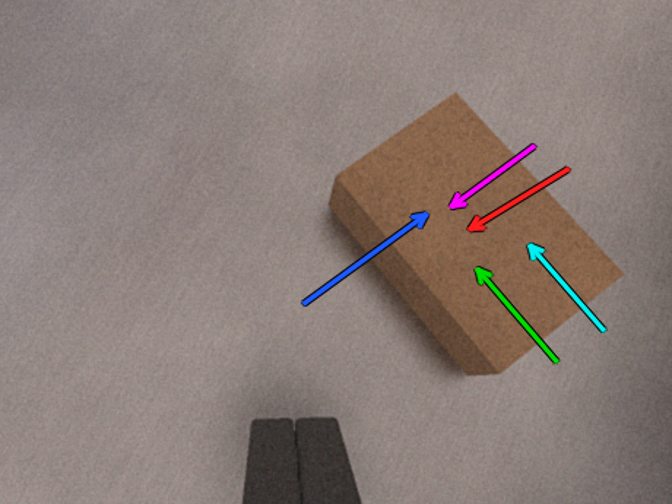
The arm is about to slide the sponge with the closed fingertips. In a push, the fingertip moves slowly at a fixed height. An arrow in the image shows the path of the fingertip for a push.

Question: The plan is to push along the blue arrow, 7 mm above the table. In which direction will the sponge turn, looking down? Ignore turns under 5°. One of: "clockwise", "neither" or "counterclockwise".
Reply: clockwise

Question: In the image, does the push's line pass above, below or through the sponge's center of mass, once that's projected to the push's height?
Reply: Above it

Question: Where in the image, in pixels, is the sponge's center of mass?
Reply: (461, 236)

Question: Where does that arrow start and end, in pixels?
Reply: From (304, 303) to (425, 214)
